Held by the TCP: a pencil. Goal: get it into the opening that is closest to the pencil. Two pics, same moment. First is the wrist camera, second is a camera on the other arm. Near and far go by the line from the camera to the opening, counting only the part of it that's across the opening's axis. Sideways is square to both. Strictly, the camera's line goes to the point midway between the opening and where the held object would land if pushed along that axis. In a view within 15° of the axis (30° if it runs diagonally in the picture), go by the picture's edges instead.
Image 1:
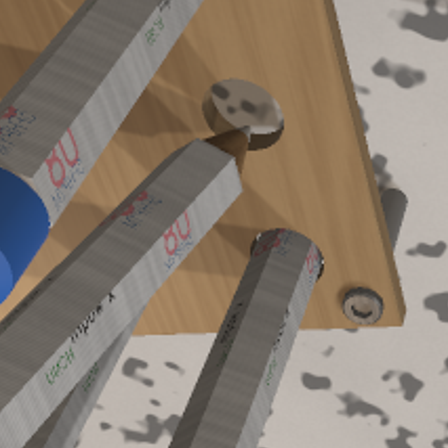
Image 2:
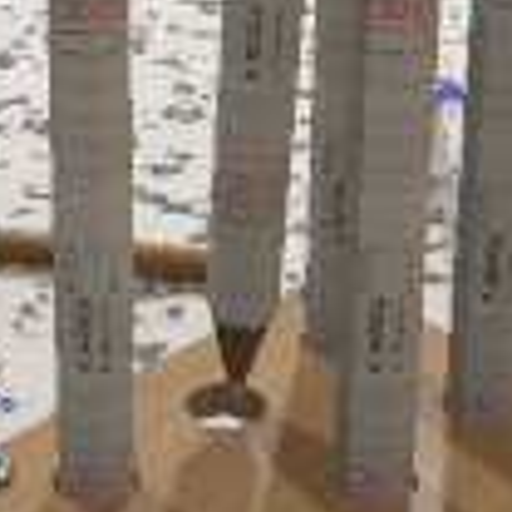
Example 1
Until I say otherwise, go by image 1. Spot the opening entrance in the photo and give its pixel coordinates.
(243, 115)

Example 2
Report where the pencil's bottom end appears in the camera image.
(247, 128)

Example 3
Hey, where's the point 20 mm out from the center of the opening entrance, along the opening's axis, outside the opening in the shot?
(209, 180)

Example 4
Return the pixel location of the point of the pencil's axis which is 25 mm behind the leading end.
(180, 200)

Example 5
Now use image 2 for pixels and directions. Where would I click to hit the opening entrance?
(226, 404)

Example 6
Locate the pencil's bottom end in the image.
(235, 397)

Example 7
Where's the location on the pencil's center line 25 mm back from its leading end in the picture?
(245, 251)

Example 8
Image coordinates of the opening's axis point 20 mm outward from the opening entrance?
(227, 278)

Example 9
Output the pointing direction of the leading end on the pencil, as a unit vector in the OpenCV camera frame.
[-0.02, 0.89, 0.45]

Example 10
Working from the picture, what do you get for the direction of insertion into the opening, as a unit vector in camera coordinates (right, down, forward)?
[0.02, 0.95, 0.32]

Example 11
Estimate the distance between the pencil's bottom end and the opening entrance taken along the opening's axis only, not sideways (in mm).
0.2

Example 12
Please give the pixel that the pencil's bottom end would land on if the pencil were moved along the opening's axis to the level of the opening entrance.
(235, 398)

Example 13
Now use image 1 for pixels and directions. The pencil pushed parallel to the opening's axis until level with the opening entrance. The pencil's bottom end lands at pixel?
(248, 128)

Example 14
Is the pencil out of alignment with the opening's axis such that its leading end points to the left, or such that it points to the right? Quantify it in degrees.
8° right

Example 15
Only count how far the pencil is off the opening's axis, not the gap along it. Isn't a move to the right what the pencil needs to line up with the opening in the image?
No

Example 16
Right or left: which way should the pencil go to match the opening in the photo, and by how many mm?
Left, 1.4 mm

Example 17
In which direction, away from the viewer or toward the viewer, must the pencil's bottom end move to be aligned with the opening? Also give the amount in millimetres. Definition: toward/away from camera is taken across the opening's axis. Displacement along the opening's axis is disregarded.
1.6 mm toward

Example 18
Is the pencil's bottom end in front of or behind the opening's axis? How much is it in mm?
1.6 mm behind

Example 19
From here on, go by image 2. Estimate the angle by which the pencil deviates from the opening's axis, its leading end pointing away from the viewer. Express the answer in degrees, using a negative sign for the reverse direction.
+8

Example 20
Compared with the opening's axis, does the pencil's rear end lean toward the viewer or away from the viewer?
toward
